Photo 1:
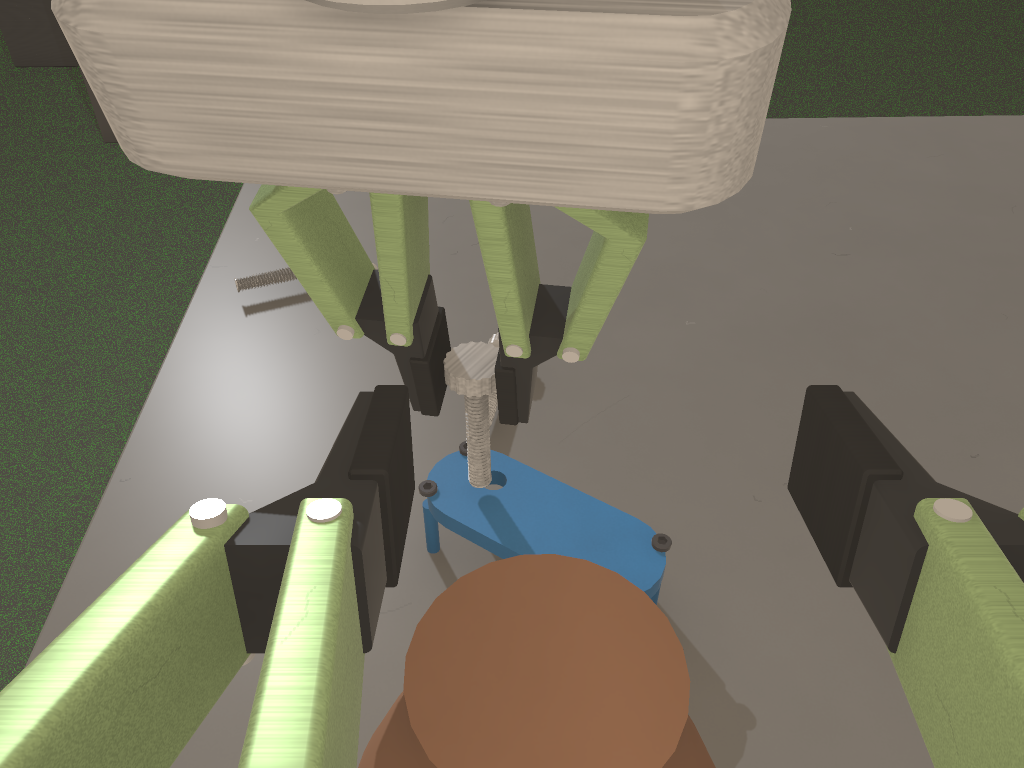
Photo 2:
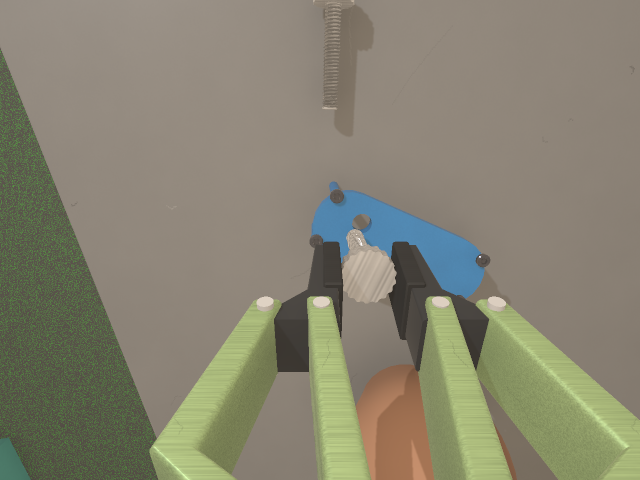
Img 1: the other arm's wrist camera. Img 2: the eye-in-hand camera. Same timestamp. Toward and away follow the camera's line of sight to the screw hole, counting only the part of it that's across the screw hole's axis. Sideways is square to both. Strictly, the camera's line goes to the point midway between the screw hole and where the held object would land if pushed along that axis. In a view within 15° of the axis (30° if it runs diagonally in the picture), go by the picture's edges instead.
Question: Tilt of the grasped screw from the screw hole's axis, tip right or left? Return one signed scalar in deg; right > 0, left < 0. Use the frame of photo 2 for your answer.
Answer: 0.4

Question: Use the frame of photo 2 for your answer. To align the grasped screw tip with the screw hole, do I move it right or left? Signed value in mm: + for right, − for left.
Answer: 5.5

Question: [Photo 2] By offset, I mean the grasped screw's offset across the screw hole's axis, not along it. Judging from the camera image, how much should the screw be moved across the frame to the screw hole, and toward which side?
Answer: 5.5 mm toward the right

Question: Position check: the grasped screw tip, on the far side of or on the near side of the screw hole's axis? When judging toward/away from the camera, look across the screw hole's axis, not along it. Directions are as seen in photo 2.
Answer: far side

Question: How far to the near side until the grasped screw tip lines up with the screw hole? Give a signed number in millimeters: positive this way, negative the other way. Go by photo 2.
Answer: 3.3
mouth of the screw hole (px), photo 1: (493, 480)
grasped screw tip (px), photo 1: (480, 480)
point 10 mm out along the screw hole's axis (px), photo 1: (493, 460)
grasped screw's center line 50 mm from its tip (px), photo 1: (475, 367)
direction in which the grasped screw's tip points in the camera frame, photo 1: [0.00, 0.77, 0.64]
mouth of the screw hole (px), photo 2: (362, 223)
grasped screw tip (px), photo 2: (354, 237)
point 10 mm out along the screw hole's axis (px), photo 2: (364, 228)
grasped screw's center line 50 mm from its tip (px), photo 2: (367, 274)
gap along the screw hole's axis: 4.9 mm
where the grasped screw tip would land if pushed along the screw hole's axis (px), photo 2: (353, 234)
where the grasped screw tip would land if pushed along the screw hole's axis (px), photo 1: (480, 489)

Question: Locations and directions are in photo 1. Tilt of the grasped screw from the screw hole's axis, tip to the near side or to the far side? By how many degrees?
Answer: near side, 0.7°
